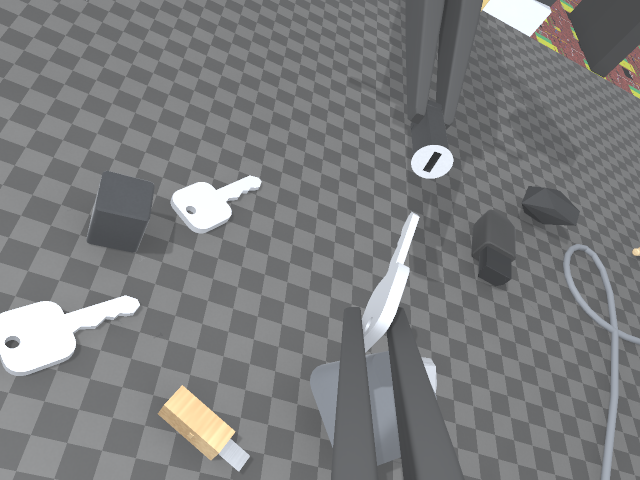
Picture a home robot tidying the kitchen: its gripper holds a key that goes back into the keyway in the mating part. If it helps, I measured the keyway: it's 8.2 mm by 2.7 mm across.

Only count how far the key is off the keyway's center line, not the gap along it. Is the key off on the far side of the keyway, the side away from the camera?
No

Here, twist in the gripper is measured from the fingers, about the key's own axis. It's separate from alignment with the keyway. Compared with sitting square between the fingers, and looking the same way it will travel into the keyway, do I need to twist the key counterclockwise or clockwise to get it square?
counterclockwise

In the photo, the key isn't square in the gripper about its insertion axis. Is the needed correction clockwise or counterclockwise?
Counterclockwise

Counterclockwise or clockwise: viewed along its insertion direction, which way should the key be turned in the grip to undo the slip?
It should be turned counterclockwise in the grip.

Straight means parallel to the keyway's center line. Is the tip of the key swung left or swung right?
It's swung right.

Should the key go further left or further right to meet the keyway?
right

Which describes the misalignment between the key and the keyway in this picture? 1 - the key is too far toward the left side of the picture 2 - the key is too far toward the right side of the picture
1

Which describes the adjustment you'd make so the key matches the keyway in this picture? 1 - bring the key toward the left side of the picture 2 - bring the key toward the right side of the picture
2
